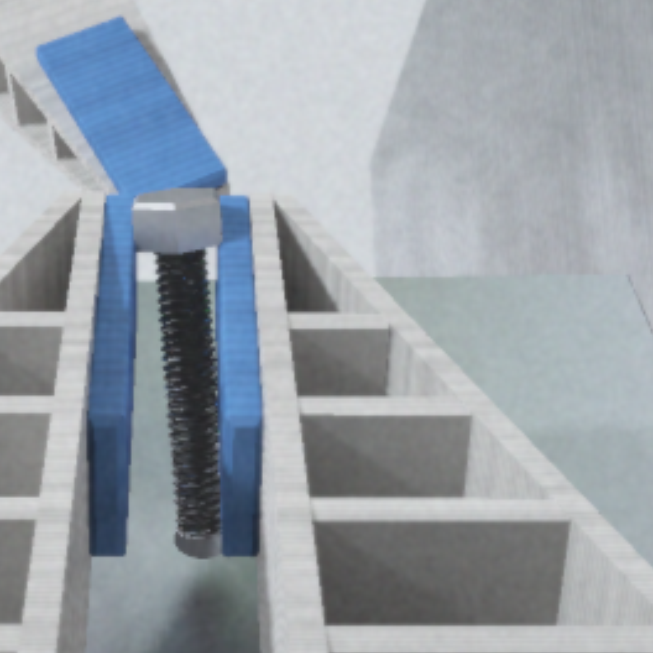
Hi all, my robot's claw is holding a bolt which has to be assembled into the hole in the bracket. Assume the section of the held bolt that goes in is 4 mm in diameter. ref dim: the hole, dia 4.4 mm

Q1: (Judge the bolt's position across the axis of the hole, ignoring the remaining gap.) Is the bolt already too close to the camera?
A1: Yes

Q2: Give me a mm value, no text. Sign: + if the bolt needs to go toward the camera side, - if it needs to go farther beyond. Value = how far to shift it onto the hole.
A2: -3

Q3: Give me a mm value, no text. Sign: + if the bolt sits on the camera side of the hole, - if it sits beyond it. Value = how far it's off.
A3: 3

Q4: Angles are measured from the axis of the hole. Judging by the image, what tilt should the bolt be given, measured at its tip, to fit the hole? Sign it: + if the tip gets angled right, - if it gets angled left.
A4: -4°

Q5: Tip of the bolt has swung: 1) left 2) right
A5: 2

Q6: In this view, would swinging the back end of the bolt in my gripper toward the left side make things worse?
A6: Yes

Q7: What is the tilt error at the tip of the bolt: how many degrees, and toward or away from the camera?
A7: 19° toward the camera

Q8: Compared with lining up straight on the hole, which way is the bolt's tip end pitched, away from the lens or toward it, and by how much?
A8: Toward the lens, 19°
